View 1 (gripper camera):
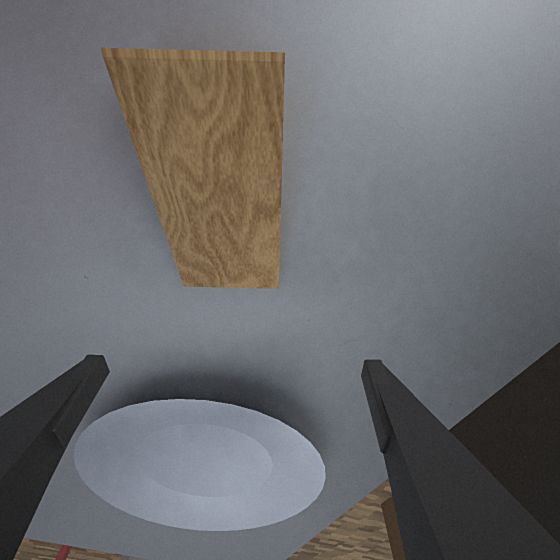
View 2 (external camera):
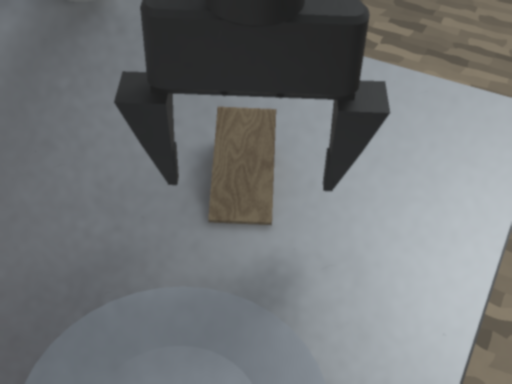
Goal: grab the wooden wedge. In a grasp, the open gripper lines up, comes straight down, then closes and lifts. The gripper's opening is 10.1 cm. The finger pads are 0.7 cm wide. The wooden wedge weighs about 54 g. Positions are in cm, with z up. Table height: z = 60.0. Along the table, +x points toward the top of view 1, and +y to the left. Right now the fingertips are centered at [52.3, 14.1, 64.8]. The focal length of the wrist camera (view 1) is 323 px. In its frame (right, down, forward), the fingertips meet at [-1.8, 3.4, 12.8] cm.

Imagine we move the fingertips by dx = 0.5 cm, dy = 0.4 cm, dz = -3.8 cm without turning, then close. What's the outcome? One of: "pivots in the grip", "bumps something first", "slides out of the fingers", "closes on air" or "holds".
closes on air
